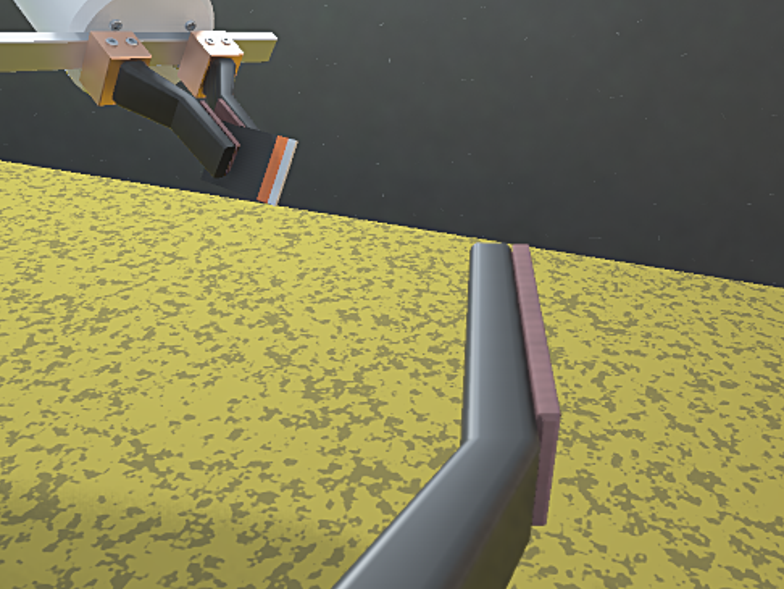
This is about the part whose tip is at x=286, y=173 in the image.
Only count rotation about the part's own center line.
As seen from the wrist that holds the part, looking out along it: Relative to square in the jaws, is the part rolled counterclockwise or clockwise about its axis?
Counterclockwise
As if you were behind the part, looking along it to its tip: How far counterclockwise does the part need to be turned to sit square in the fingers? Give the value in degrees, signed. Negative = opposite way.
-23
